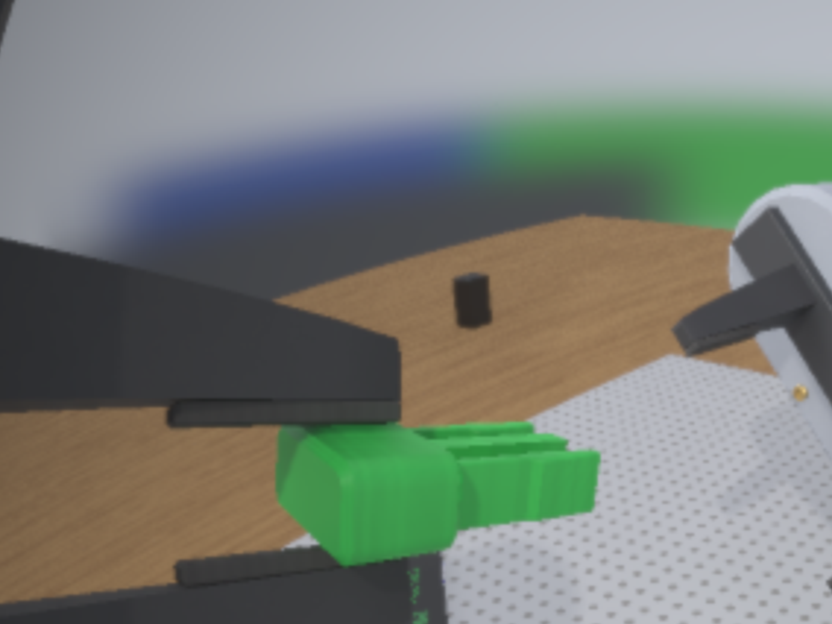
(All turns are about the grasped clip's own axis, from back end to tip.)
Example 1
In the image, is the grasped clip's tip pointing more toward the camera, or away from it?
away

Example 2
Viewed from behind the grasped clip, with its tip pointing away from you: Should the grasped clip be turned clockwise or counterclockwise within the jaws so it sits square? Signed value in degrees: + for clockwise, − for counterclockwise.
-18

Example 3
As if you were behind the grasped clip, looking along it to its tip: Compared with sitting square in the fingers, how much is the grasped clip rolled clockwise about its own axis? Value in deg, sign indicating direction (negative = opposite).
18

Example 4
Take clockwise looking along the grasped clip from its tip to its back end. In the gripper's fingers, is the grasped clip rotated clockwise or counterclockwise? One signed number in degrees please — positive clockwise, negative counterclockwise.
-18
